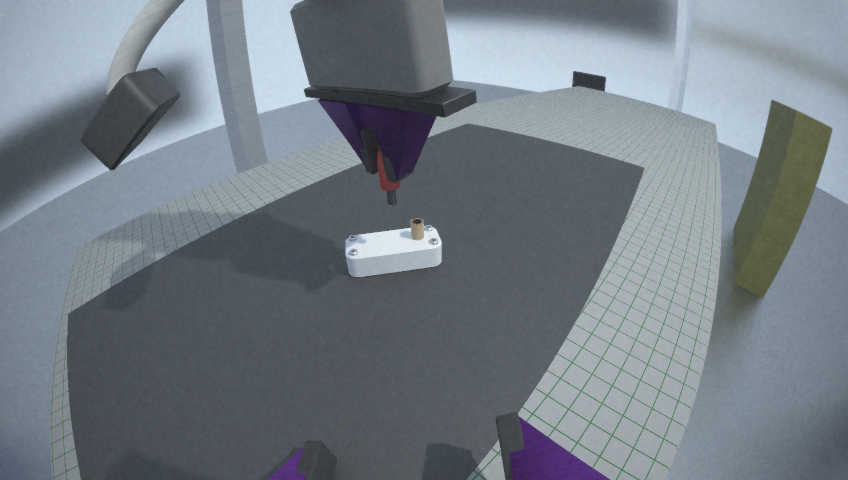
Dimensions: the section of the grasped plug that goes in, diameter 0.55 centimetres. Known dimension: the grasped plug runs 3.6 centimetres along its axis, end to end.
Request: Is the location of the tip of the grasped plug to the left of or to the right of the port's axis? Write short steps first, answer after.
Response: Tip at (392, 204), port at (417, 221)
Gap along the axis ≈ 20.4 mm
Pushed straight in, it lands at (395, 233)
Its miss has a component of 22.6 px to the left
Scale that way ≈ 1.57 px/mm
Offset = 22.6 / 1.57 = 14.4 mm
Final answer: Left
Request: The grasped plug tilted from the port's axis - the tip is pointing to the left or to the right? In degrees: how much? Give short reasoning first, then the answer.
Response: Tip at (392, 204)
10 mm back along its center line: (390, 188)
If it were straight, that would be at (391, 189)
The difference has a component of 0.6 px to the left
At about 1.73 px/mm, that's 0.6 / 1.73 = 0.3 mm
Its top leans asin(0.3 / 10) = 2° that way, so its tip points to the right
Final answer: Right, 2°
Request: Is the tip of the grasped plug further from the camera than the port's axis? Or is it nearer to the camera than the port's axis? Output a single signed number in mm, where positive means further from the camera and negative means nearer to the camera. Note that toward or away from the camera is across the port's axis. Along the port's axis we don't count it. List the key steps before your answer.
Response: Tip at (392, 204), port at (417, 221)
Gap along the axis ≈ 20.4 mm
Pushed straight in, it lands at (395, 233)
Its miss has a component of 10.4 px nearer to the camera
Scale that way ≈ 0.82 px/mm
Offset = 10.4 / 0.82 = 12.7 mm
Final answer: -12.7
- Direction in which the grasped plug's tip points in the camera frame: [0.08, 0.89, 0.45]
